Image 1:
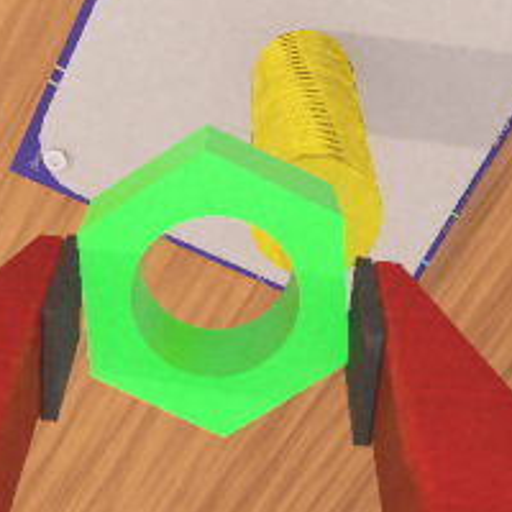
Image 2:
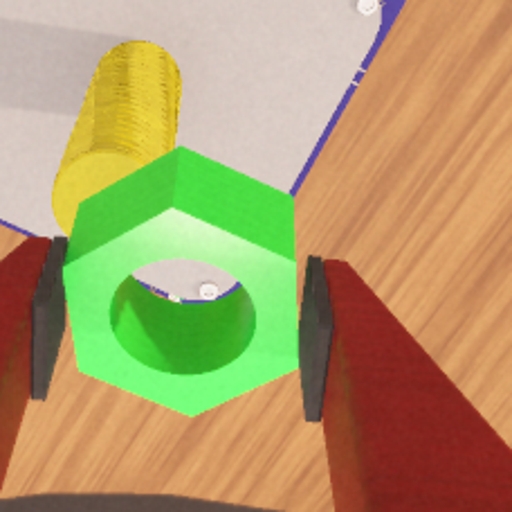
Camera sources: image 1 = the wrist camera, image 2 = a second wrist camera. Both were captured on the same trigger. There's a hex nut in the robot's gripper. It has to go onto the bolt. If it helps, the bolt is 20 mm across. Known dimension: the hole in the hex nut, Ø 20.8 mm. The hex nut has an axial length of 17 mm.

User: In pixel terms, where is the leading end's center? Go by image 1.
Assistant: (215, 257)
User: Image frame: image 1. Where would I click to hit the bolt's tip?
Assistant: (315, 220)
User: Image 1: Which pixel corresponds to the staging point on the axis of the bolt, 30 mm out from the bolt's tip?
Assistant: (324, 321)
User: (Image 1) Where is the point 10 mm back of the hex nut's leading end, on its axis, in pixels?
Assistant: (215, 280)
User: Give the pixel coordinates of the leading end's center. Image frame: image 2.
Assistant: (189, 249)
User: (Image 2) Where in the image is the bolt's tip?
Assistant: (108, 203)
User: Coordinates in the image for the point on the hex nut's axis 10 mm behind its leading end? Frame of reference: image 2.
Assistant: (185, 289)
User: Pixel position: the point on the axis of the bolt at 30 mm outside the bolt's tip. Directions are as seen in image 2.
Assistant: (87, 289)
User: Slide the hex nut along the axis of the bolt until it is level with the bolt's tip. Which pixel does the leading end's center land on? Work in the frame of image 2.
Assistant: (192, 210)
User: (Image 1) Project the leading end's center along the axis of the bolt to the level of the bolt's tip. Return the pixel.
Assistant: (219, 212)
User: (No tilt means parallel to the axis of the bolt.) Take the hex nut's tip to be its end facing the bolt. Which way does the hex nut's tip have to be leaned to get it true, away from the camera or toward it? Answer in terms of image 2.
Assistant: Away
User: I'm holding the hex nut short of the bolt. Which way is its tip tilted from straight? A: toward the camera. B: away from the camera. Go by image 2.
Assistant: A
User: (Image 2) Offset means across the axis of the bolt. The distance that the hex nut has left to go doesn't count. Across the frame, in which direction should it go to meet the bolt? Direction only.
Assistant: left
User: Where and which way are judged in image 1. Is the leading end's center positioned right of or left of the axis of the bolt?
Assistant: Left
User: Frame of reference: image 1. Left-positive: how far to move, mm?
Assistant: -14.0 mm
